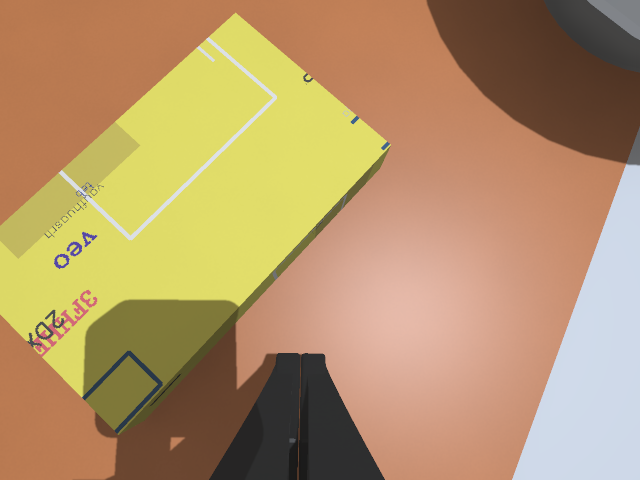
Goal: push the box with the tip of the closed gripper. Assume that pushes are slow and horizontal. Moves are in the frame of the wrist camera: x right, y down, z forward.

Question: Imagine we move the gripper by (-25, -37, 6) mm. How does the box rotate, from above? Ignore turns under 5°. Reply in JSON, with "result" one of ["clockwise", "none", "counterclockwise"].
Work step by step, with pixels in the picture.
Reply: The push goes from (300, 375) to (215, 244).
In the picture, it goes mostly up.
The center of mass is at (190, 212). Projected to the push's height, it's at (186, 208).
The push's line passes through the center of mass.
Pushing up, through the center of mass, slides it with almost no turn.
Answer: {"result": "none"}
